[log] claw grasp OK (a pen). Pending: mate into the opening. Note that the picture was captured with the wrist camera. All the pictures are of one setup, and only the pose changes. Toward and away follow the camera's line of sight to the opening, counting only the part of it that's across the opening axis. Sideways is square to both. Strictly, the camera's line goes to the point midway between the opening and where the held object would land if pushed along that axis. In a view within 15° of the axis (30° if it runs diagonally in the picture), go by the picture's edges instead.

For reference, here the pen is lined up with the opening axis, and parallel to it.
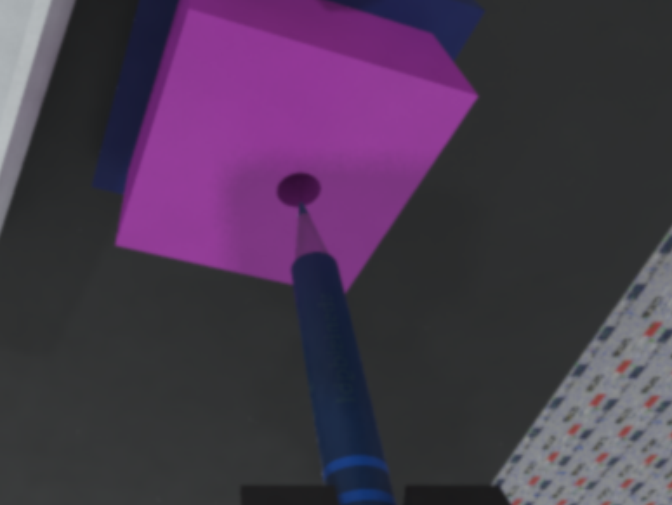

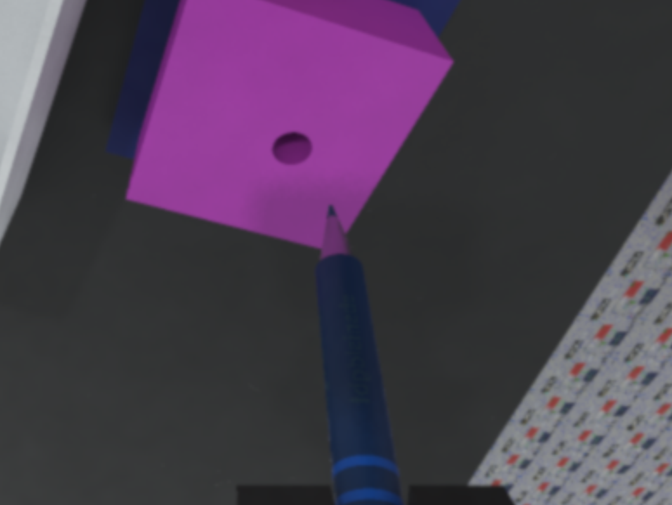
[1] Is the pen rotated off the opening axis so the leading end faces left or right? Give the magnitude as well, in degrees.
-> right, 3.3°
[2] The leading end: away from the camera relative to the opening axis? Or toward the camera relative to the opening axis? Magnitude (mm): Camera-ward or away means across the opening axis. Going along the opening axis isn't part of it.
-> away, 1.9 mm

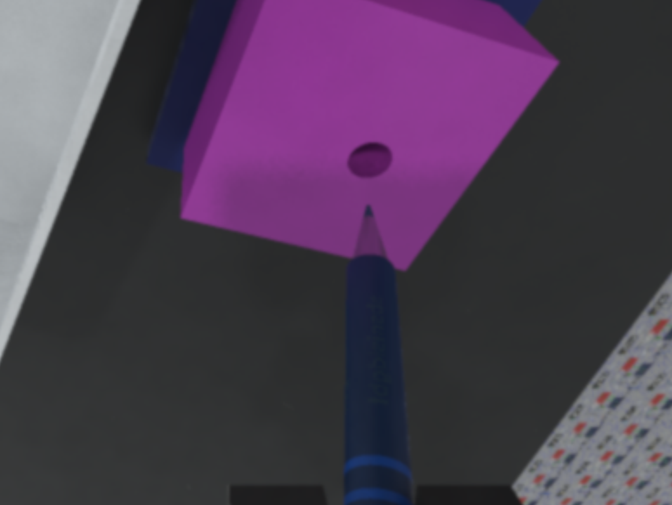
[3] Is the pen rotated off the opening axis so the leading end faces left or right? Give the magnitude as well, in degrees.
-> right, 10.3°
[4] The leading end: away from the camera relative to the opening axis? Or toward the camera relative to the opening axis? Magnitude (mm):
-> away, 5.0 mm

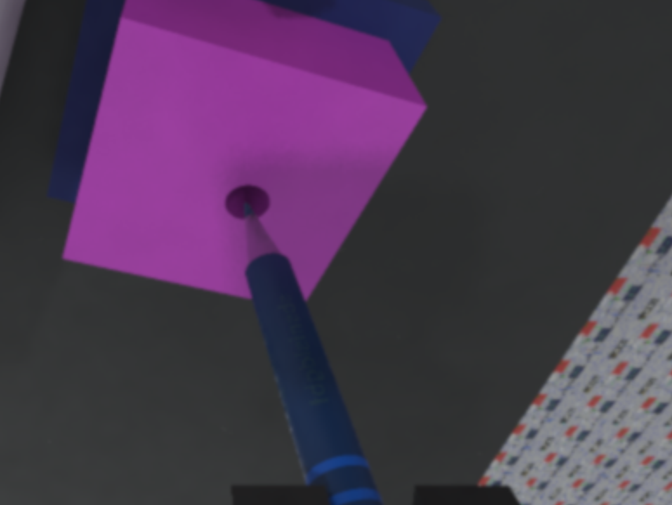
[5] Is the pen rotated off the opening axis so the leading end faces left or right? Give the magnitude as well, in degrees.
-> left, 9.4°
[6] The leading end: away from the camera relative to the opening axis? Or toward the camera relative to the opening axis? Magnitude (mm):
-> toward, 0.2 mm

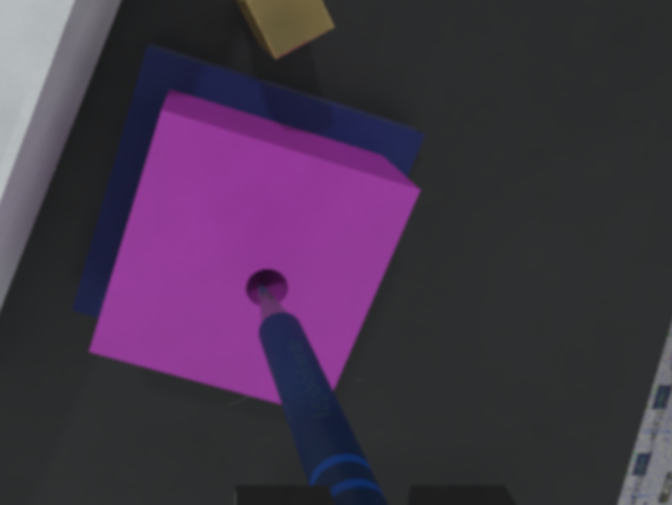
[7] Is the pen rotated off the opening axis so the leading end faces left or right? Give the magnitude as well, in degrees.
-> left, 5.8°
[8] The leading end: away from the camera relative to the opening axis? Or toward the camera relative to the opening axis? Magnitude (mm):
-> toward, 0.8 mm
